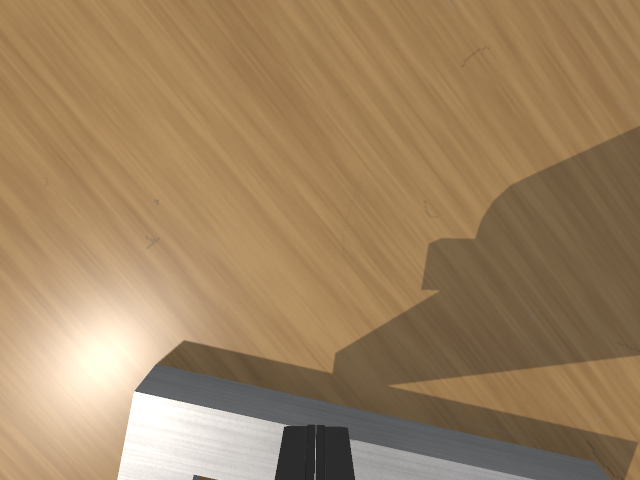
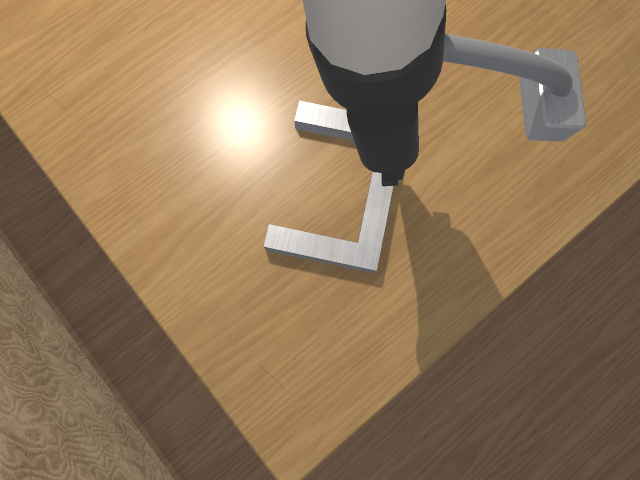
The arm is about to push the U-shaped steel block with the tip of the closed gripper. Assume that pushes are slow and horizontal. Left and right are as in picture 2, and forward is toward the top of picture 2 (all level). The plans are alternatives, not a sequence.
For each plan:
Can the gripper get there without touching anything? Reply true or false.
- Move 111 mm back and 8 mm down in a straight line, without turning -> true
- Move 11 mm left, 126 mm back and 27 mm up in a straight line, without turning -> true
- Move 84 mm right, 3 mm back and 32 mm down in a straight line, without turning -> false
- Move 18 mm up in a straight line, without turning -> true
